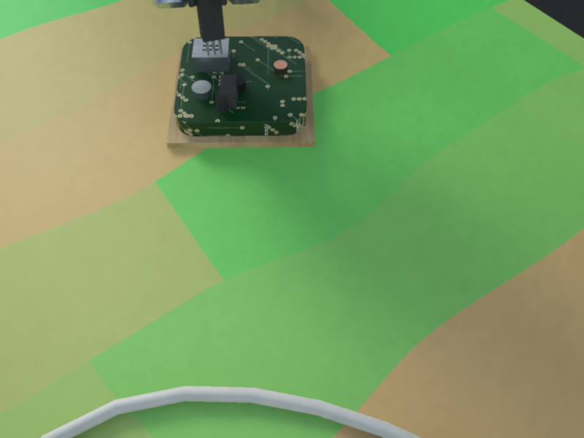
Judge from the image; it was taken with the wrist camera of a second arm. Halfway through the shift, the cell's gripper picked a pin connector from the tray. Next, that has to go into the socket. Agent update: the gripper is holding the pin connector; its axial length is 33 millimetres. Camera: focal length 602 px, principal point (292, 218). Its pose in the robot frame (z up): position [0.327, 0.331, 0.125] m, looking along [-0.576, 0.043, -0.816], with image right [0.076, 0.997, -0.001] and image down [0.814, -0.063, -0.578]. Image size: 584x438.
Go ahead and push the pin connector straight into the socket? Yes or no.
No. Tilt the pin connector's top 9° nearer to the camera, pivoting on its tip. Roll it 17° clockwise, as seen from its top. Shift the pin connector 1.2 mm to the left and 3.9 mm further from the camera. Then slide it straight in.

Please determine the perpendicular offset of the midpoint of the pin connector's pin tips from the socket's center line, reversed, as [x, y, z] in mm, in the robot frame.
[-3.8, -1.5, 0.0]

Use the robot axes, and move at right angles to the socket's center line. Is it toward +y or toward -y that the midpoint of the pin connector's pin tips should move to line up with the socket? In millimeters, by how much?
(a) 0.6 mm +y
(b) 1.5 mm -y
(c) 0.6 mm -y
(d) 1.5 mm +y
b

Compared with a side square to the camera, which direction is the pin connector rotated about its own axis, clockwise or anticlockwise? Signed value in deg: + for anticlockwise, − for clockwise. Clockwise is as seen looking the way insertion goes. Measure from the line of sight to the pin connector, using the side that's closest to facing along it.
9

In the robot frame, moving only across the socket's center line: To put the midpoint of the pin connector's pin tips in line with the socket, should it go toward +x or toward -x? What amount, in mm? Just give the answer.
3.8 mm -x

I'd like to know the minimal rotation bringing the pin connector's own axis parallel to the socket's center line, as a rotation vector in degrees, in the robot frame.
[0, 9, 0]

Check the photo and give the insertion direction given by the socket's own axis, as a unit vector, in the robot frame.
[0.00, 0.00, -1.00]

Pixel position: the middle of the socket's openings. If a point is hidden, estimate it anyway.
(210, 47)

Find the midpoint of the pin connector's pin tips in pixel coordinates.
(214, 52)

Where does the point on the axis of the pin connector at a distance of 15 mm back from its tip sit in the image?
(210, 16)

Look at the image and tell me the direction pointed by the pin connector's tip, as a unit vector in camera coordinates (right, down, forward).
[0.01, 0.70, 0.71]

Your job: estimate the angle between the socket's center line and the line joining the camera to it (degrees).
52

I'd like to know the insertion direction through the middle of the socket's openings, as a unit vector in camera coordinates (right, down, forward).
[0.00, 0.58, 0.82]

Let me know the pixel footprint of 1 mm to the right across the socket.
2.5

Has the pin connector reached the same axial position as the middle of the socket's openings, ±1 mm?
Yes

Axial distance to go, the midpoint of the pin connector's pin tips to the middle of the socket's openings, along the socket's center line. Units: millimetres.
0.5 mm

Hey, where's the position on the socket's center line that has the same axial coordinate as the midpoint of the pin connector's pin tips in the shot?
(210, 46)

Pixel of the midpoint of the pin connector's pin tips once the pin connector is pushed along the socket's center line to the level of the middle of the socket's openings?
(214, 53)

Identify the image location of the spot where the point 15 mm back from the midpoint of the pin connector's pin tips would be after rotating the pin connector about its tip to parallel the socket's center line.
(210, 20)
